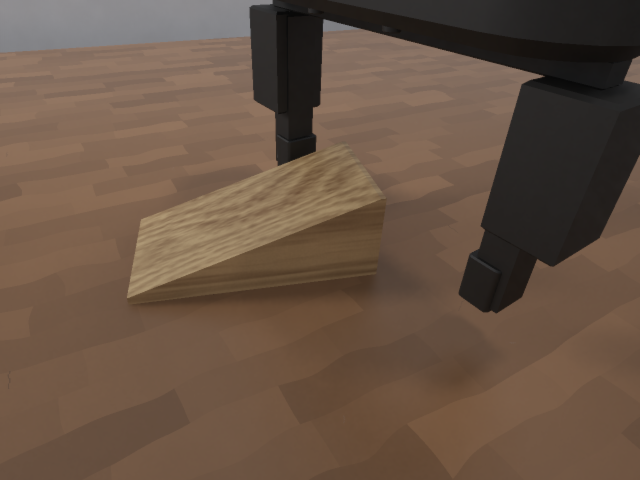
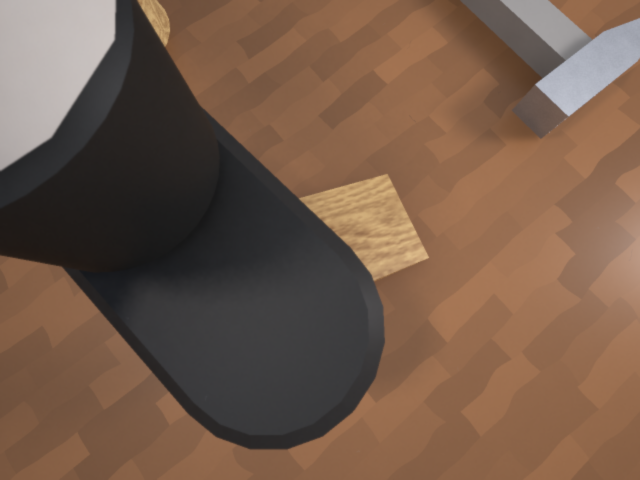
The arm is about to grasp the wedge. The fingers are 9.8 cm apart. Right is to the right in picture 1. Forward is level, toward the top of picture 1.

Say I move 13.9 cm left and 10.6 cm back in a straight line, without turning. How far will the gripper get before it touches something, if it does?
About 0.7 cm
